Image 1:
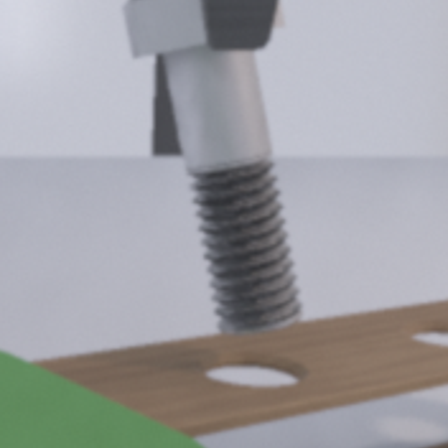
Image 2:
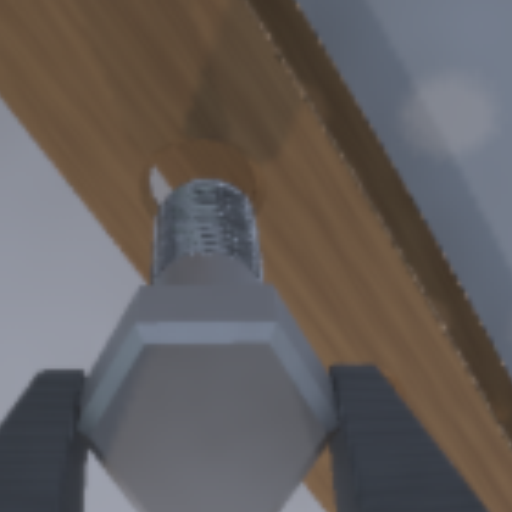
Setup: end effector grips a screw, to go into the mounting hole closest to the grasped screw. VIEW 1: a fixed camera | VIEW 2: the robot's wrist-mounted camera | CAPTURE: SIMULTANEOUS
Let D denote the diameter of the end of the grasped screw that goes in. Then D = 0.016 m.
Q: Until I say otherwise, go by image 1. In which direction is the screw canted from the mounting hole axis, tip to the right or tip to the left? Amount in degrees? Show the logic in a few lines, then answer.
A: Tip at [260, 323]
50 mm back along its center line: [207, 47]
If it were straight, that would be at [276, 40]
The difference has a component of 69.0 px to the left
At about 5.84 px/mm, that's 69.0 / 5.84 = 11.8 mm
Its rear end leans asin(11.8 / 50) = 14° that way, so its tip points to the right
Answer: 14° right

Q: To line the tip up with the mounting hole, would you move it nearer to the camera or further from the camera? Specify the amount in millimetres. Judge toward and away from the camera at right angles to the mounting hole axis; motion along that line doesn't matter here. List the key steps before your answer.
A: Image 1: tip at [260, 323], mounting hole at [251, 368]
Image 2: tip at [205, 224], mounting hole at [202, 189]
Let g be the gap along the axis, d the offset away from image 1's camera, and s the offset to the right in image 1
s ≈ 1.1 mm
In image 1 it looks 8.1 mm out along the axis: 0.96 g + 0.28 d = 8.1
In image 2 it looks 0.9 mm across the axis (right is positive): 0.99 d - 0.13 s = 0.9
Solving: g = 8.1 mm, d = 1.1 mm
Answer: 1.1 mm nearer
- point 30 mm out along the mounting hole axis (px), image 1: [261, 203]
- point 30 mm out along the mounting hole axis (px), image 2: [194, 306]
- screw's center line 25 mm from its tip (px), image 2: [206, 291]
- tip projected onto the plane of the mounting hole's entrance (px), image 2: [207, 196]
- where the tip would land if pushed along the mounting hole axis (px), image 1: [258, 367]
